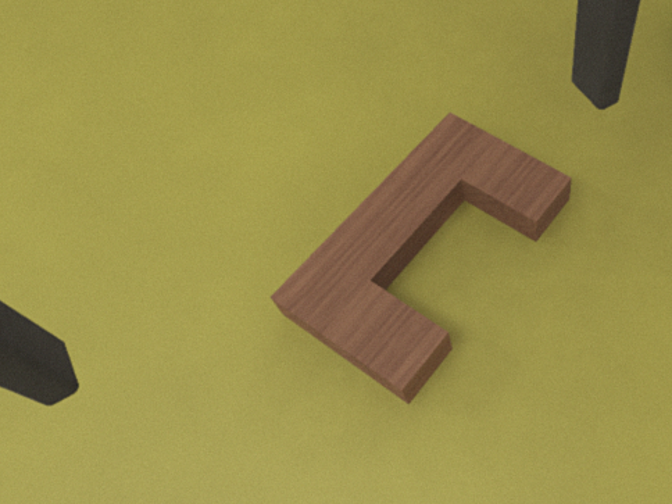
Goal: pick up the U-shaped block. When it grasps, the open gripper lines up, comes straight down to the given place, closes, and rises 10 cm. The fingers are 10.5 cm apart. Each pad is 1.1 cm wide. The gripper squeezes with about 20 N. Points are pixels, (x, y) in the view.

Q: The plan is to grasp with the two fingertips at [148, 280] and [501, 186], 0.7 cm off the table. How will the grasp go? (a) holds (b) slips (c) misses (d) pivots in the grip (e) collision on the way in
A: e
